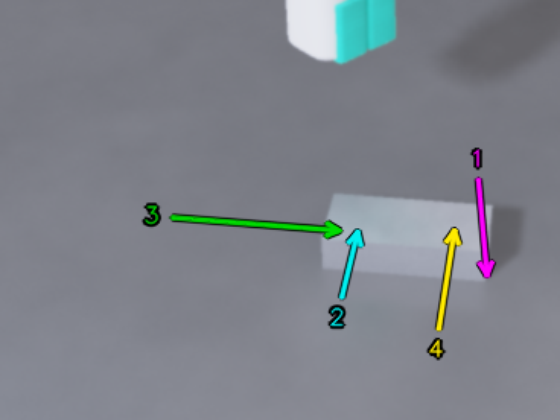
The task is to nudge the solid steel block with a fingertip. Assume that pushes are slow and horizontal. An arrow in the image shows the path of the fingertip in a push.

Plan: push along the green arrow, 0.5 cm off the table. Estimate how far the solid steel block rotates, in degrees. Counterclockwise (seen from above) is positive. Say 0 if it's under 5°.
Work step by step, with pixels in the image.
The push goes from (172, 217) to (339, 230).
In the image, it goes mostly right.
The center of mass is at (408, 236).
The push's line passes through the center of mass.
Pushing right, through the center of mass, slides it with almost no turn.
Answer: 0
